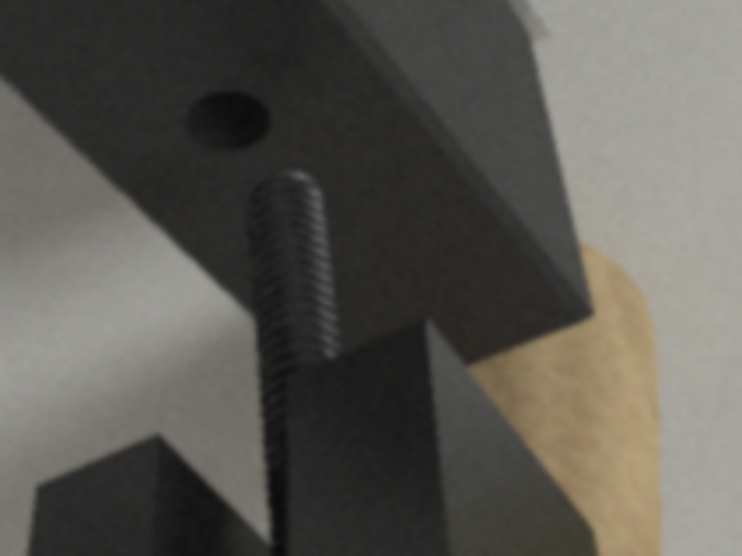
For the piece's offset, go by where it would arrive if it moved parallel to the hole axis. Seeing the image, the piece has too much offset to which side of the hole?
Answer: The right
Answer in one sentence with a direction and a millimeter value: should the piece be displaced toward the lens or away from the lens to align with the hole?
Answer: It should be displaced 1.4 mm toward the lens.
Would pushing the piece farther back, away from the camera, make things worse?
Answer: Yes
